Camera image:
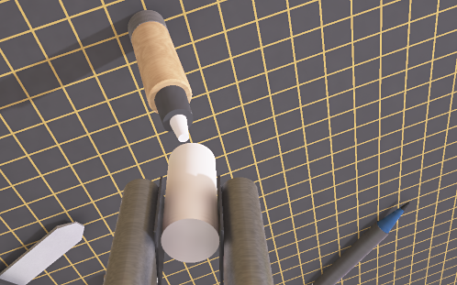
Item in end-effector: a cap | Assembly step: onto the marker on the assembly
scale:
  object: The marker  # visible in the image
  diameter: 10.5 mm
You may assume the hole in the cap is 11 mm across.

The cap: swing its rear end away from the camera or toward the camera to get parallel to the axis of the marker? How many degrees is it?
away, 13°
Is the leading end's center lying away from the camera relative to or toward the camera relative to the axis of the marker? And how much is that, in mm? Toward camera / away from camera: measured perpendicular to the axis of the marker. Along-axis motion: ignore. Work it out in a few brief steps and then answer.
Leading end at [192, 161], marker at [183, 138]
Gap along the axis ≈ 10.0 mm
Pushed straight on, it lands at [184, 138]
Its miss has a component of 0.1 px away from the camera
Scale that way ≈ 2.51 px/mm
Offset = 0.1 / 2.51 = 0.0 mm
Answer: 0.0 mm
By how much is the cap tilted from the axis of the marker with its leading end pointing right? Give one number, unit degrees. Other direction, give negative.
11
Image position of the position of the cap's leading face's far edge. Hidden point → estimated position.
[197, 180]
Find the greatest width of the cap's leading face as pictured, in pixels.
47 px
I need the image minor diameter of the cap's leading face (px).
38 px
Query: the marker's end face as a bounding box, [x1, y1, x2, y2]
[178, 133, 189, 142]
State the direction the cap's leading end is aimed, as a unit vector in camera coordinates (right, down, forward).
[0.00, -0.45, 0.89]
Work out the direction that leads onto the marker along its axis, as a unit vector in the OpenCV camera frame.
[-0.24, -0.59, 0.77]
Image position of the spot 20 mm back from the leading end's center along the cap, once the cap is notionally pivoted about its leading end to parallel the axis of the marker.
[211, 219]
